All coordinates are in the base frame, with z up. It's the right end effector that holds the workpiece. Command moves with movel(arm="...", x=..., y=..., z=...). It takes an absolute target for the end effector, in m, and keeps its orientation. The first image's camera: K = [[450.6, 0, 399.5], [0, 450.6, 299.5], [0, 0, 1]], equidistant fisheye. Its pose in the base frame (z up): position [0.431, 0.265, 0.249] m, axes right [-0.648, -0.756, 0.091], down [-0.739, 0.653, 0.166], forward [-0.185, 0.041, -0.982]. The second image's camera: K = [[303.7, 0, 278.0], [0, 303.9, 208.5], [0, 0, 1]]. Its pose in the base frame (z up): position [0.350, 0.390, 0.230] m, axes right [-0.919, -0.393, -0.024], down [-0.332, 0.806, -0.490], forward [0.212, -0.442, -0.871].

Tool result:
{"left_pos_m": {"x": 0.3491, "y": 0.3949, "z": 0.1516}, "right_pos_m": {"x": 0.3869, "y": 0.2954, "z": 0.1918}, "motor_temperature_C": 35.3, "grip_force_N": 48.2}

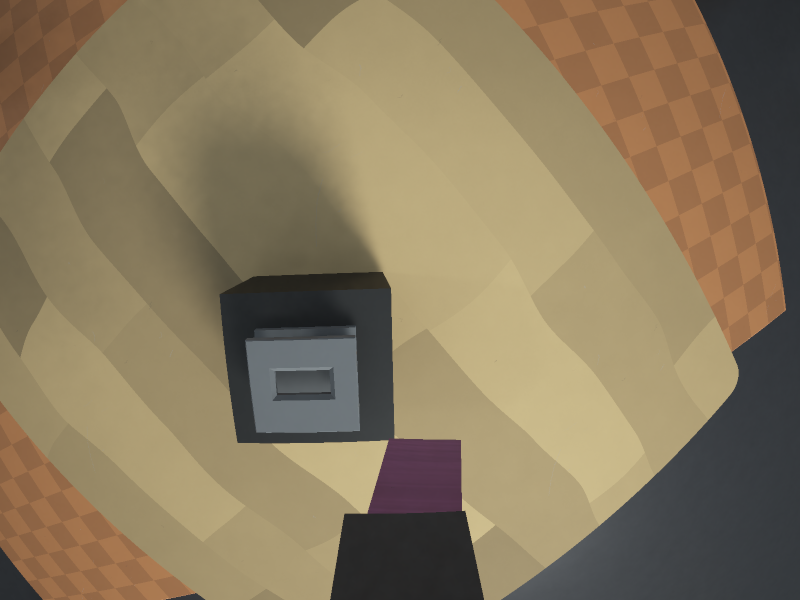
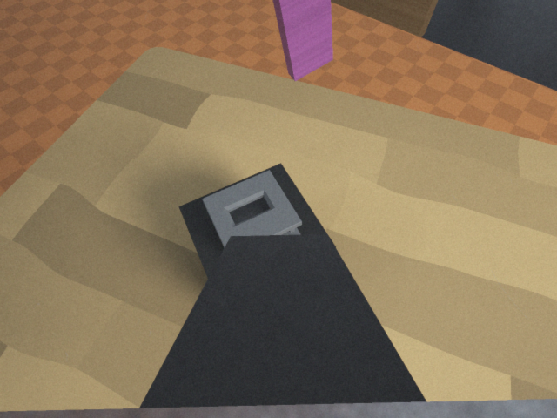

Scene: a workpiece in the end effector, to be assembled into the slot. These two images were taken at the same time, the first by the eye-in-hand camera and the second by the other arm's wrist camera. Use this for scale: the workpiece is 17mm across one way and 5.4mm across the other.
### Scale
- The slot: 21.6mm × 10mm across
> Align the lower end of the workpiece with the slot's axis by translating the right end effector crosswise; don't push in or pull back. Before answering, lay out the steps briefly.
Now at {"x": 0.3869, "y": 0.2954, "z": 0.1918}
Move by {"x": 0.0185, "y": 0.0337, "z": 0.0000}
x: 0.3869 + 0.0185 = 0.4054
y: 0.2954 + 0.0337 = 0.3291
z: 0.1918 + 0.0000 = 0.1918
Answer: movel(arm="right", x=0.4054, y=0.3291, z=0.1918)

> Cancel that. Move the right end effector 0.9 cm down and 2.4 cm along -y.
movel(arm="right", x=0.3869, y=0.2714, z=0.1828)
